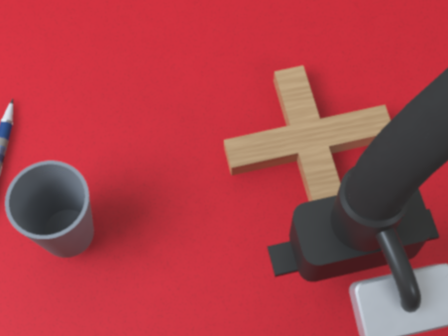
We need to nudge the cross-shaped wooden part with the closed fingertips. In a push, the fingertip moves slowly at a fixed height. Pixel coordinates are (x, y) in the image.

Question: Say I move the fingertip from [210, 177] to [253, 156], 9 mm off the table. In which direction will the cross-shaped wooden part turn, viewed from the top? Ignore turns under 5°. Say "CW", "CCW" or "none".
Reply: none
